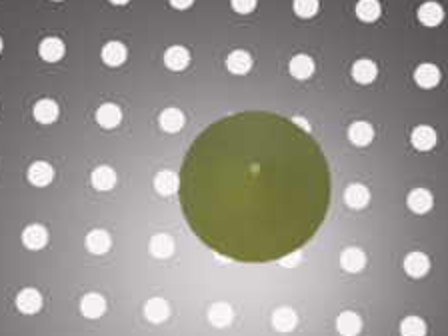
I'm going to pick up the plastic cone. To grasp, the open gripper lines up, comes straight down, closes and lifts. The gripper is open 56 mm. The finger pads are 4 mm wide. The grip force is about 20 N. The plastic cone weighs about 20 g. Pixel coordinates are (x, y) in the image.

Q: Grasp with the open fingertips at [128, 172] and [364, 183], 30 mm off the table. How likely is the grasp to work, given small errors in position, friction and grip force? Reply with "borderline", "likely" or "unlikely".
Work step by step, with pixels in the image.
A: Way in: clear.
The fingers overlap it by 20 mm from their tips.
Width at the pads: 16 mm
Once gripped, the pads press on it about 20° from head-on.
Weight: about 20 g
Center of mass: [254, 182], 1 mm horizontally from the middle of where it's gripped
The pads can hold that.
Answer: likely
